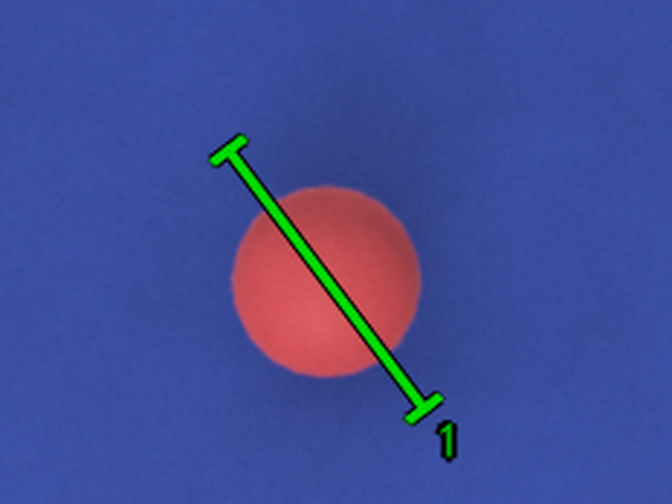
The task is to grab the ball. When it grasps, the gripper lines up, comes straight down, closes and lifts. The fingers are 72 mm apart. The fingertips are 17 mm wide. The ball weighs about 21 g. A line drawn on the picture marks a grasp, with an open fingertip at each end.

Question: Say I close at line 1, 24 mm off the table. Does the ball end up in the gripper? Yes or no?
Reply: Yes
